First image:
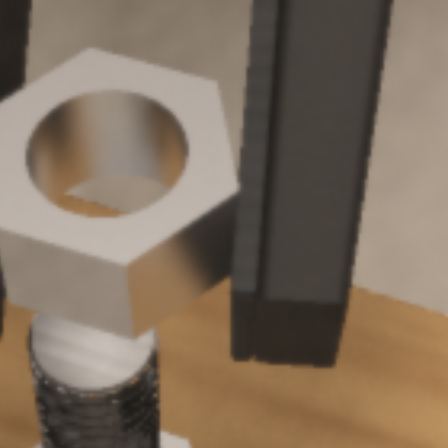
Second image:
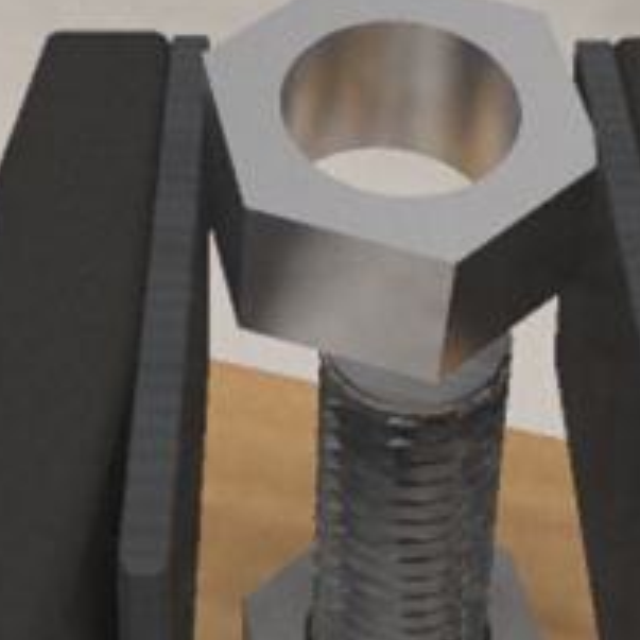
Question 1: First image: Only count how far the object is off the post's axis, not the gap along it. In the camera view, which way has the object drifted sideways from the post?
To the right
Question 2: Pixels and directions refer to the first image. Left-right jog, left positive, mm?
2.2 mm
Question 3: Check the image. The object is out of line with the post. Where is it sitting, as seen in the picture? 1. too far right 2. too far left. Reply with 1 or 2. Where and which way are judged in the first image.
1
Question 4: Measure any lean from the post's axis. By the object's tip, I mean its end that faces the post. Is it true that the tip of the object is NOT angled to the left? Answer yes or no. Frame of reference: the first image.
yes
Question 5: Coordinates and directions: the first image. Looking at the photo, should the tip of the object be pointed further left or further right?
It should be pointed further left.
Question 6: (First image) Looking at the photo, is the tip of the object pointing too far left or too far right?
It's pointing too far right.
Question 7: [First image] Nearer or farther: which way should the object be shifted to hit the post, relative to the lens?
Nearer
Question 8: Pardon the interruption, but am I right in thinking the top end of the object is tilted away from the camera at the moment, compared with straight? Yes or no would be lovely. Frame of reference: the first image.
Yes
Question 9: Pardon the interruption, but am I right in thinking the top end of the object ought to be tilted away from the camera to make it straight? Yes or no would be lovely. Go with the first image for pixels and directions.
No
